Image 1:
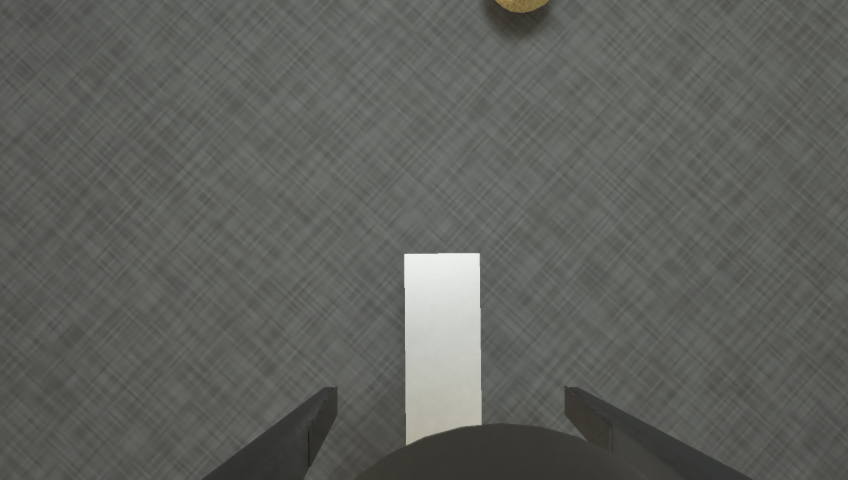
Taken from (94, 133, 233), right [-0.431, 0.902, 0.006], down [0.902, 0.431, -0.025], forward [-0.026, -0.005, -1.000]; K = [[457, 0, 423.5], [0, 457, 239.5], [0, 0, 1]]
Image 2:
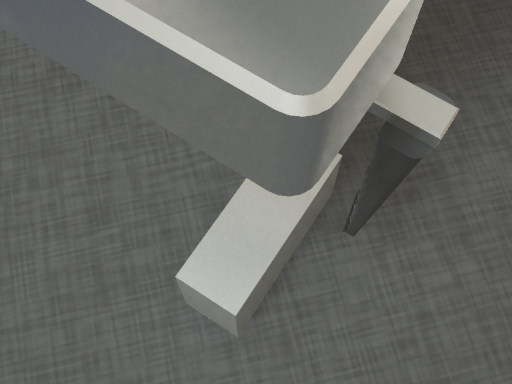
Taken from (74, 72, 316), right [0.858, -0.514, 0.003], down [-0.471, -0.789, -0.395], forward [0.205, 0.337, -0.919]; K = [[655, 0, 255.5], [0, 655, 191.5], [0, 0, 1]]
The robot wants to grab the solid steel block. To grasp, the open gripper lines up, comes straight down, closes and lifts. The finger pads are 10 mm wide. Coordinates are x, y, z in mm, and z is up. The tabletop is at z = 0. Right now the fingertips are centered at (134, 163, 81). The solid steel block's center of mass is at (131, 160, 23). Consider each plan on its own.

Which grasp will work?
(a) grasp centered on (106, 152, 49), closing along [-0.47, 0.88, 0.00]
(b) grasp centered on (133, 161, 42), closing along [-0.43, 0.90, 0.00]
(b)

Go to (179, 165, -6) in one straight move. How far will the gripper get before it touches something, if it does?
About 91 mm

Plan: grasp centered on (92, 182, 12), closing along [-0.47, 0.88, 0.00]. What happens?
A finger hits the solid steel block on the way in.

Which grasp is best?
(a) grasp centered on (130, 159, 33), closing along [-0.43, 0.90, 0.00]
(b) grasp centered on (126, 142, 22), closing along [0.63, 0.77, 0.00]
(a)

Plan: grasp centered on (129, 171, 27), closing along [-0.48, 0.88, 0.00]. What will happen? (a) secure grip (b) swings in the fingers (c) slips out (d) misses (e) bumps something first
a

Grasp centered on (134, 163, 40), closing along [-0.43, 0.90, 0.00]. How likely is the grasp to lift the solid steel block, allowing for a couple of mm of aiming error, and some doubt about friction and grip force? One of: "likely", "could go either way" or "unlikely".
likely

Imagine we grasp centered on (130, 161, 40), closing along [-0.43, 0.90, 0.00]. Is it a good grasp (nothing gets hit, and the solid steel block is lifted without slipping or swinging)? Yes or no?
Yes

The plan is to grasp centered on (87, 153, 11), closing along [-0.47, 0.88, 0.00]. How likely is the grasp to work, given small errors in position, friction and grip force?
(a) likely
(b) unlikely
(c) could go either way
c

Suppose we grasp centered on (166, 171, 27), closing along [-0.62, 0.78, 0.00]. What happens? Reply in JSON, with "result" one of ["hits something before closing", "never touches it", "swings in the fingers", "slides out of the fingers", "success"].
{"result": "swings in the fingers"}
